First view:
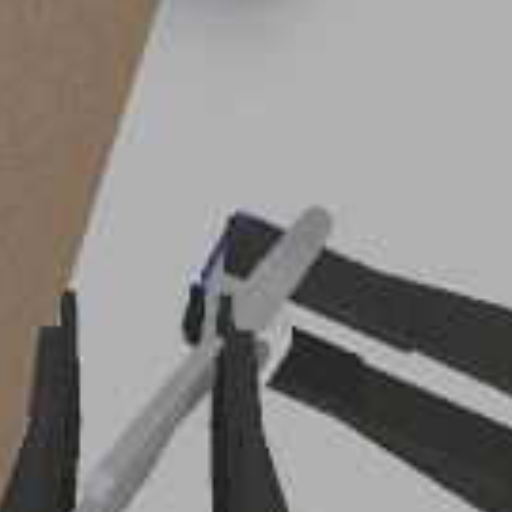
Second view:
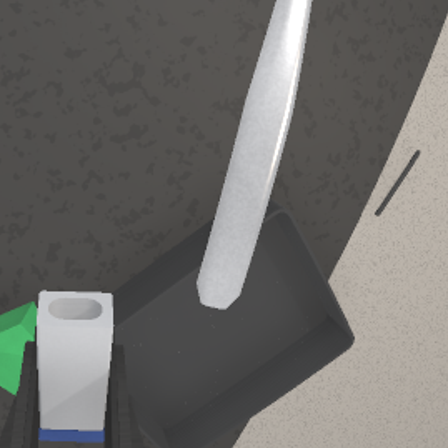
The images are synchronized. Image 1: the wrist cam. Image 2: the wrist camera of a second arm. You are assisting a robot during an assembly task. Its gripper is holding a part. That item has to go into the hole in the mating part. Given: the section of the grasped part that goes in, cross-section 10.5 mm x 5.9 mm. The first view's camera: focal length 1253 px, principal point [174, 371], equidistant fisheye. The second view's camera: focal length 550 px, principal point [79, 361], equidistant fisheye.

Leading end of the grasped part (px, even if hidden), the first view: [313, 229]
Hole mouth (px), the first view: [245, 360]
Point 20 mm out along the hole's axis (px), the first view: [243, 424]
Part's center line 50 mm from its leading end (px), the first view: [257, 302]
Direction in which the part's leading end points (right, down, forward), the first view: [0.26, -0.31, 0.91]
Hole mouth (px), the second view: [75, 308]
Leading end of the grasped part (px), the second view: [213, 304]
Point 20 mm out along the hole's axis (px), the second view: [77, 231]
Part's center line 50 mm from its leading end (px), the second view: [273, 90]
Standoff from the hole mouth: 0.0010 m
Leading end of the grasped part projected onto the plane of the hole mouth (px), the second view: [212, 308]
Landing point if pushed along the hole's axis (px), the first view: [313, 226]

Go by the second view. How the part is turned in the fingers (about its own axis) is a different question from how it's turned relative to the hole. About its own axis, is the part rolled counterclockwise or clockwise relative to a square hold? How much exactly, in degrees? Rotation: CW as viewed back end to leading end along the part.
Clockwise, 26°

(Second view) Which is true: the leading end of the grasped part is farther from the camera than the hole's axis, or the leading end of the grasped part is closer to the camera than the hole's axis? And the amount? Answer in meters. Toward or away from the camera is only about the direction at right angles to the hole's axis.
Farther, 0.0072 m

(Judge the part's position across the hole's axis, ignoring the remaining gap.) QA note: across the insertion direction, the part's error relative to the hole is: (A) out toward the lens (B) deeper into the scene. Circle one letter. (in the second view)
B

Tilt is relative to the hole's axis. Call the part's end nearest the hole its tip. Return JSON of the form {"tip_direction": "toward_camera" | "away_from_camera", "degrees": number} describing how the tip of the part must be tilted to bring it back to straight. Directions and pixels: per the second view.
{"tip_direction": "away_from_camera", "degrees": 19}

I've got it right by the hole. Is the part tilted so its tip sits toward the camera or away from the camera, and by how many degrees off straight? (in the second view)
Tip toward the camera, 19°

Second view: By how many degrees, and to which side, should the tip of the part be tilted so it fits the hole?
6° to the right

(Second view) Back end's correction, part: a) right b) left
b
